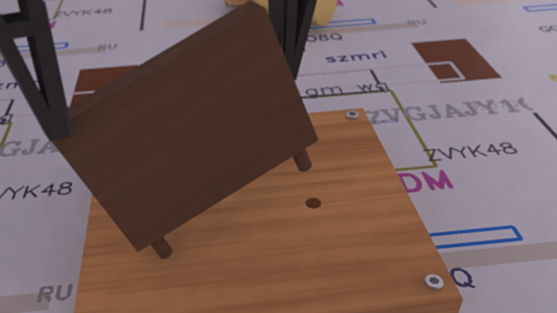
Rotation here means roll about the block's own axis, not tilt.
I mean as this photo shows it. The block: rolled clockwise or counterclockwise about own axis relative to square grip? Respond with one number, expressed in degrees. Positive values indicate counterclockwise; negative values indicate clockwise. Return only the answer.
-11.3
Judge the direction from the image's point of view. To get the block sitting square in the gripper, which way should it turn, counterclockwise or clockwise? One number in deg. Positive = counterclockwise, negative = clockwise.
11.3
